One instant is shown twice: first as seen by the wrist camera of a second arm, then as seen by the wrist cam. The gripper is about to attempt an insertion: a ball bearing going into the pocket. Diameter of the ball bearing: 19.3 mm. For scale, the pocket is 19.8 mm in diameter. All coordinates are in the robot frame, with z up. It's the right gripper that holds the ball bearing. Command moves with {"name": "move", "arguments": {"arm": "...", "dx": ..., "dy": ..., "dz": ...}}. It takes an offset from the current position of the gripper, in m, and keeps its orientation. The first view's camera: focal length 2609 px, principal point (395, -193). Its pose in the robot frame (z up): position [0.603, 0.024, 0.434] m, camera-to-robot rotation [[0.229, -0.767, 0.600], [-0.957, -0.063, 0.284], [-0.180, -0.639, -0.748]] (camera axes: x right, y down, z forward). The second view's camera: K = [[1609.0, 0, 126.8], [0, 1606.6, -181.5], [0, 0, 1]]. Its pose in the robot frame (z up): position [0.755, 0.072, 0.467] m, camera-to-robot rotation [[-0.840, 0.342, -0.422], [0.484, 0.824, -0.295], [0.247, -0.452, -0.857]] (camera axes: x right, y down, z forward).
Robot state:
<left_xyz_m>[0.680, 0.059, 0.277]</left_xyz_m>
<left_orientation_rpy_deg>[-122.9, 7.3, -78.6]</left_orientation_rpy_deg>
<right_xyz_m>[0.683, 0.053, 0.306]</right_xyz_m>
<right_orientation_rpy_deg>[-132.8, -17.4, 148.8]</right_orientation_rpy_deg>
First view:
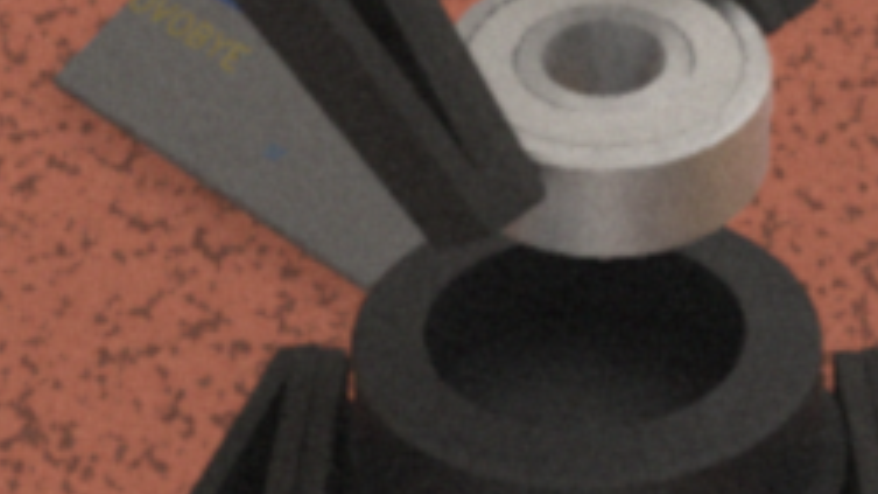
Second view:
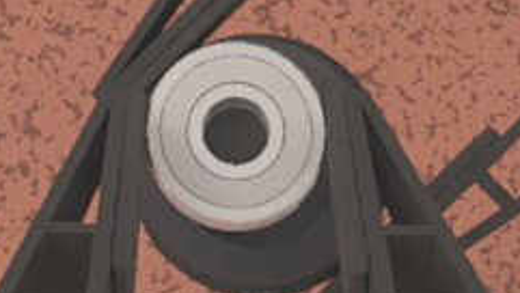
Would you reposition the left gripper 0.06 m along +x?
{"name": "move", "arguments": {"arm": "left", "dx": 0.060, "dy": 0.000, "dz": 0.000}}
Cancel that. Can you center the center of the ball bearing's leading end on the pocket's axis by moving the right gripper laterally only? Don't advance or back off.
{"name": "move", "arguments": {"arm": "right", "dx": 0.000, "dy": 0.002, "dz": 0.000}}
